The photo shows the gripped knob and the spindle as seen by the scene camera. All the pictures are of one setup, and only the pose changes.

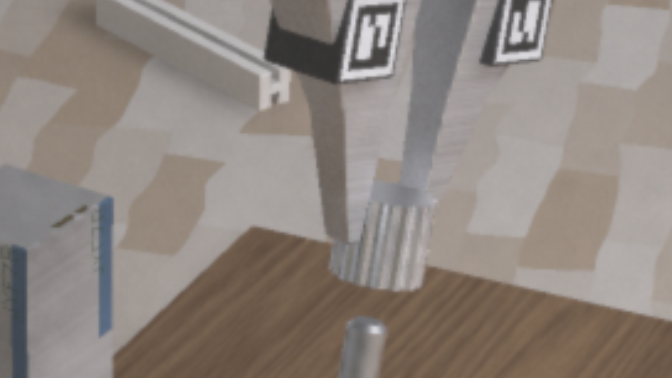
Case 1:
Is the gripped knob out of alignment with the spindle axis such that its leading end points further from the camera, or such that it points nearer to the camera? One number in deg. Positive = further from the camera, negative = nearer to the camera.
0

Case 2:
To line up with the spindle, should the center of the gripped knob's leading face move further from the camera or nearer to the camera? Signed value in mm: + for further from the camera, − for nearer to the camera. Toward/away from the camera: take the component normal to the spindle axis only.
0.0

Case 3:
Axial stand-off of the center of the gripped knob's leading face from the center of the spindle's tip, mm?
8.8 mm

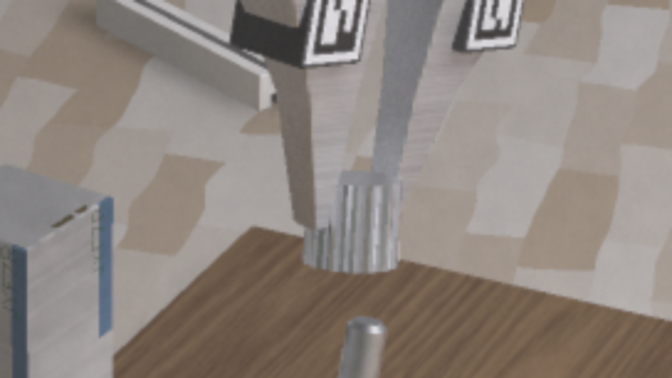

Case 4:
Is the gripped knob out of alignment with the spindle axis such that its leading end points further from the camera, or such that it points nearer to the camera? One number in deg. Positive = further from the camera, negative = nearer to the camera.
-4

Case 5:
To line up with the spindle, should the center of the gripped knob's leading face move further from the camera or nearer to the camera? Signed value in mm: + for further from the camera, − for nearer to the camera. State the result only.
4.8

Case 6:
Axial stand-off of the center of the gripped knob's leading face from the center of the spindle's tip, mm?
11.6 mm
